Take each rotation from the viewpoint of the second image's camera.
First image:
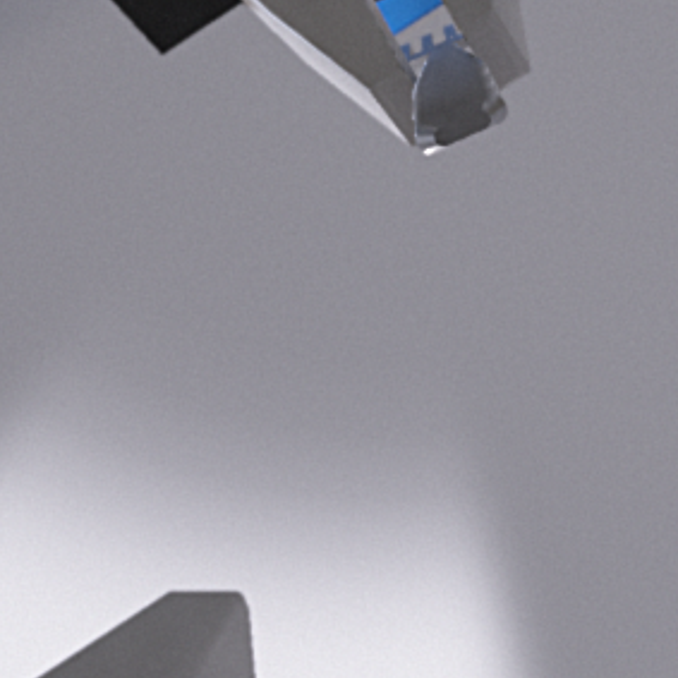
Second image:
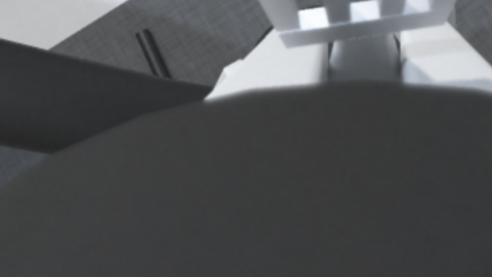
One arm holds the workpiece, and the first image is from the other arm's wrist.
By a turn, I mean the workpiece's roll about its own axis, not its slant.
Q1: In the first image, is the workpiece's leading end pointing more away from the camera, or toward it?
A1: toward
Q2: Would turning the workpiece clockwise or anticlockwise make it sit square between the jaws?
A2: clockwise
